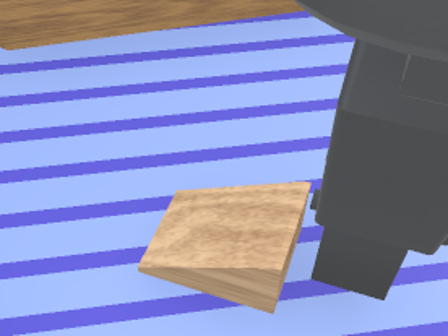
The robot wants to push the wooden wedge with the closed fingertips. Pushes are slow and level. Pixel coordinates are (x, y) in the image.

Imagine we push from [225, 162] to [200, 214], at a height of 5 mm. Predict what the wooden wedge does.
It slides, and turns counterclockwise by about 15° (seen from above).
